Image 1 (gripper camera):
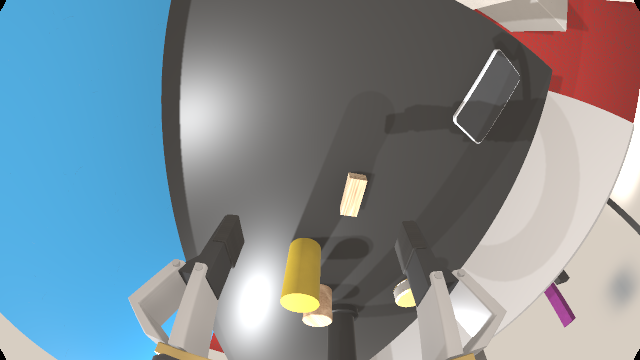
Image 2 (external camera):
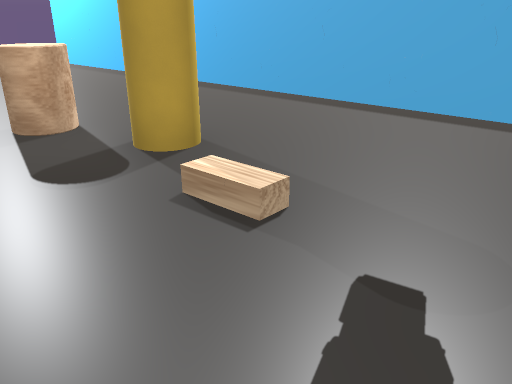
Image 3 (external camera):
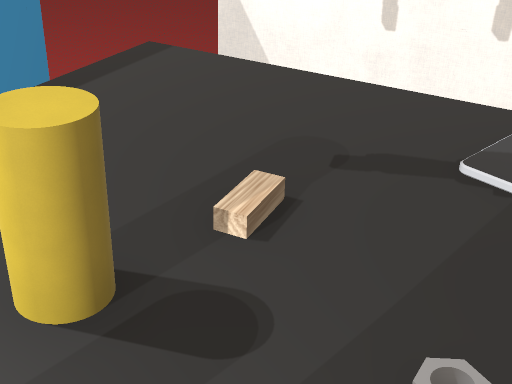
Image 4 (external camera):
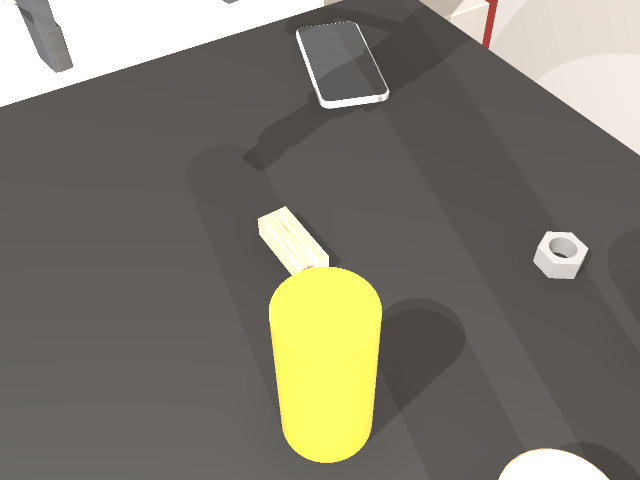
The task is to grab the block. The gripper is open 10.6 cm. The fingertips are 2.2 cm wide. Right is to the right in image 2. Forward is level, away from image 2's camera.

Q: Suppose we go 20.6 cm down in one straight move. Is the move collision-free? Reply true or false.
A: false
